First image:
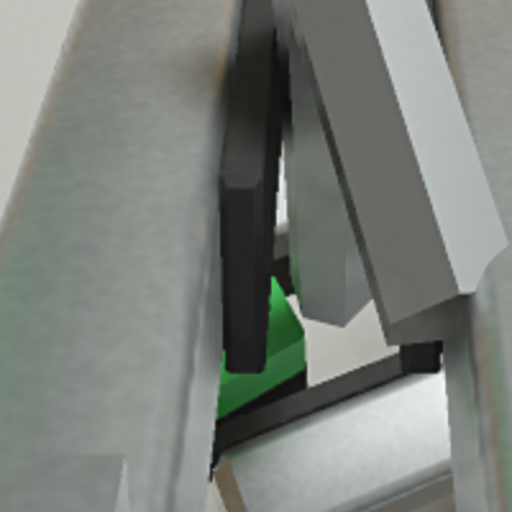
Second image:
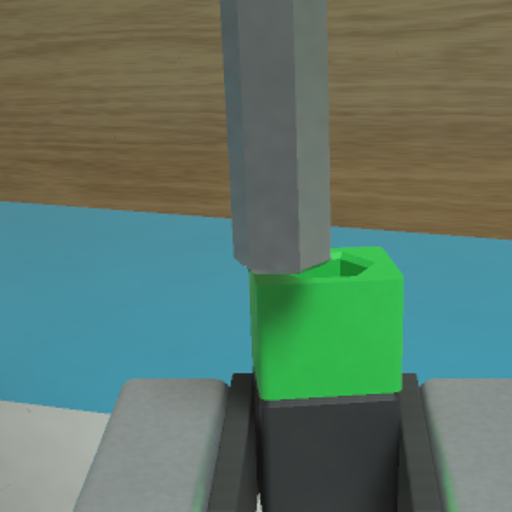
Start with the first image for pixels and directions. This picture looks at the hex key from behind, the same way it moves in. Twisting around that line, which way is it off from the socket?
Clockwise.
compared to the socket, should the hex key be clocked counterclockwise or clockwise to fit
counterclockwise
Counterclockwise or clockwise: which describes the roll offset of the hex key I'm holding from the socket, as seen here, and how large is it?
Clockwise, 15°.
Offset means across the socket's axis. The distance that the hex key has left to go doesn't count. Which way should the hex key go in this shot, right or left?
It should go left.
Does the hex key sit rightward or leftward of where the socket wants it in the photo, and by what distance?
Rightward, 10.1 mm
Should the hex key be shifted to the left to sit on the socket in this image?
Yes
